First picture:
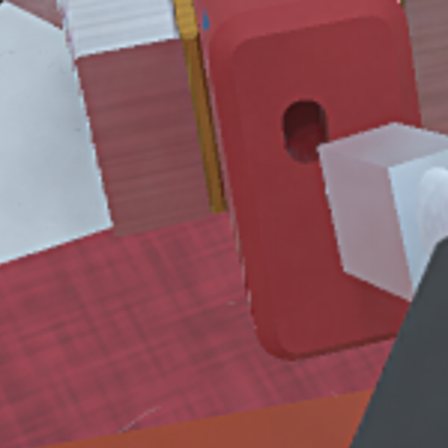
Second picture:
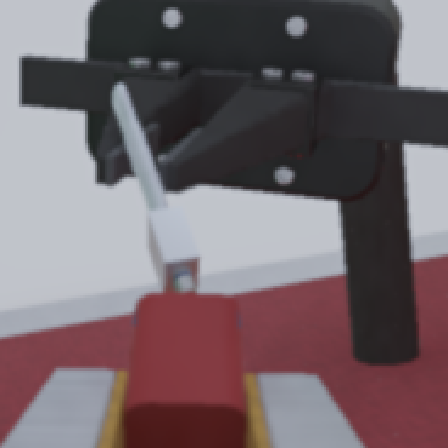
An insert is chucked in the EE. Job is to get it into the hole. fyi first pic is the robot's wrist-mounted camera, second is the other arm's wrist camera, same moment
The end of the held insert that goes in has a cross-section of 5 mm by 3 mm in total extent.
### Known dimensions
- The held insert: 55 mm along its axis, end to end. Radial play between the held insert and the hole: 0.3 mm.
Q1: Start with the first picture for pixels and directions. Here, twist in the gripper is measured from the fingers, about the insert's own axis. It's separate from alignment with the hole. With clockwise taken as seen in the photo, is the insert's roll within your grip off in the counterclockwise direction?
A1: Yes

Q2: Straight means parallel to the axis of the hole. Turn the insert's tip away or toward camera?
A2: toward

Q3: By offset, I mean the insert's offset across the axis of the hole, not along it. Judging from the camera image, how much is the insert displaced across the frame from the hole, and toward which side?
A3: 1.2 mm toward the right

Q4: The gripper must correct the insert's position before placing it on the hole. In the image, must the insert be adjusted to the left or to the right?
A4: To the left

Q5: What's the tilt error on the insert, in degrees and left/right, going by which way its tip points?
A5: 18° left

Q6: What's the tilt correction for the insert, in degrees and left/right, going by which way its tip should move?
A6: 18° right
